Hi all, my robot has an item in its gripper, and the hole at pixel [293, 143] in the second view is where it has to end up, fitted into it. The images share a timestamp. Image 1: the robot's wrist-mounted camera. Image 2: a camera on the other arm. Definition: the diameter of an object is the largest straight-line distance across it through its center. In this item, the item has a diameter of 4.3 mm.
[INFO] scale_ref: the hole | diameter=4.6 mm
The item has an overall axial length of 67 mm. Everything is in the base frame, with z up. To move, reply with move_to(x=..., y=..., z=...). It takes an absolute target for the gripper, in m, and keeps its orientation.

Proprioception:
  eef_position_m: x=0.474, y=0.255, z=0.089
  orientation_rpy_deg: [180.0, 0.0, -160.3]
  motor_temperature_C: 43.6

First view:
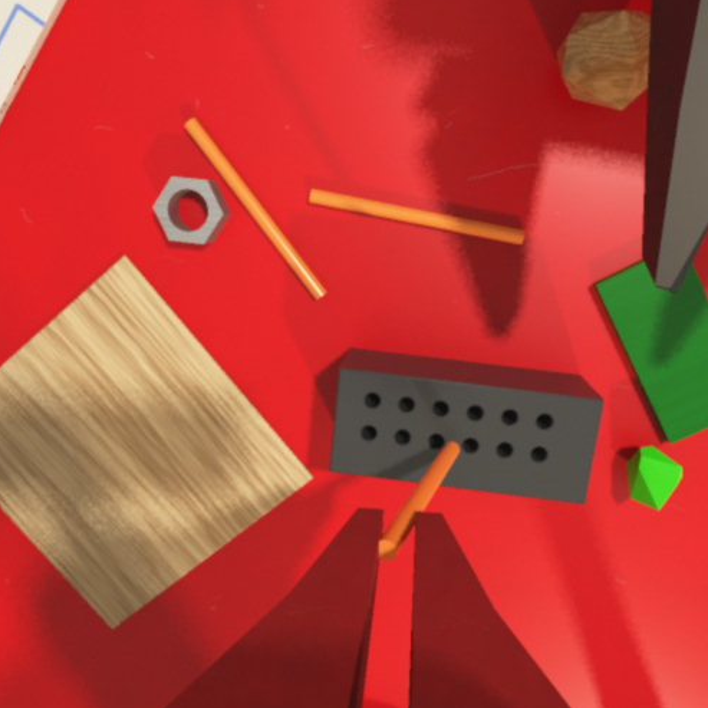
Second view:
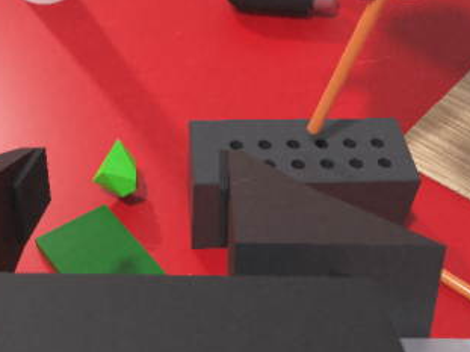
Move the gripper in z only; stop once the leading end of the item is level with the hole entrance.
move_to(x=0.474, y=0.255, z=0.082)
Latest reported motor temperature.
43.6 C
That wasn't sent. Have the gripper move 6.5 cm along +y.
move_to(x=0.474, y=0.320, z=0.089)
